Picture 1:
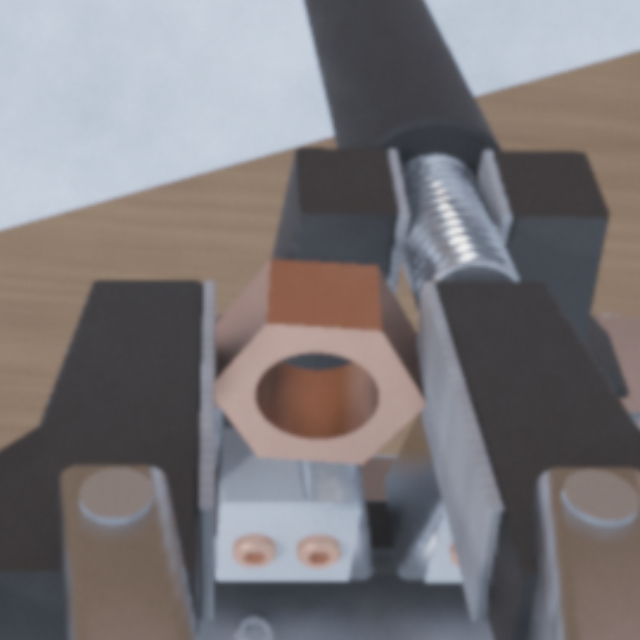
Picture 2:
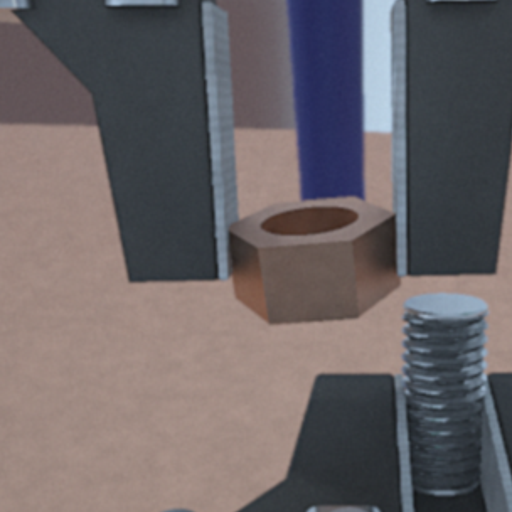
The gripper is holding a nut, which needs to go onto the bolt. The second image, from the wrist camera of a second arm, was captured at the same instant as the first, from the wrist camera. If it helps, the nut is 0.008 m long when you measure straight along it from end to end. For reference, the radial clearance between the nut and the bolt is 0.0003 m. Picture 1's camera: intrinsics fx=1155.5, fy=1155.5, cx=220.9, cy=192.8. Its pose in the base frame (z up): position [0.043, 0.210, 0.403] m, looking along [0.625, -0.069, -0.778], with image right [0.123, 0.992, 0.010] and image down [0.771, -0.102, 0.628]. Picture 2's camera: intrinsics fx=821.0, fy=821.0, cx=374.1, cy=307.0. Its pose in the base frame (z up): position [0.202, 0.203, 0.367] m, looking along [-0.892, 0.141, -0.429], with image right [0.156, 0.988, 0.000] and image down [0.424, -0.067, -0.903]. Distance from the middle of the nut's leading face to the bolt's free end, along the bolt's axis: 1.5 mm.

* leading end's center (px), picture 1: (317, 328)
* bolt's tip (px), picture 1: (472, 307)
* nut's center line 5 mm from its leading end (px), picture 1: (316, 367)
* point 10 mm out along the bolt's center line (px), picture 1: (496, 374)
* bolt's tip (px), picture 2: (445, 303)
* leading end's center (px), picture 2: (318, 293)
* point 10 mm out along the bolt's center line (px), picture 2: (447, 215)
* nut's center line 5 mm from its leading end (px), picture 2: (313, 251)
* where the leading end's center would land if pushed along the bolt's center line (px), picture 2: (318, 307)
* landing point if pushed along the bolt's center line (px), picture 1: (315, 319)

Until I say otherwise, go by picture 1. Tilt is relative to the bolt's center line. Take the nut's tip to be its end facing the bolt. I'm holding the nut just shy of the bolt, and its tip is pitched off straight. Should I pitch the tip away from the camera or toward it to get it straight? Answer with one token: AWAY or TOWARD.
AWAY

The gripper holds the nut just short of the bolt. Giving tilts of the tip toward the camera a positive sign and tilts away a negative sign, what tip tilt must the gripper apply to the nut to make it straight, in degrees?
-6°

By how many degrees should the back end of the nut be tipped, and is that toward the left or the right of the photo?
7°, toward the right.

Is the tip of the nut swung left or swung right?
It's swung right.
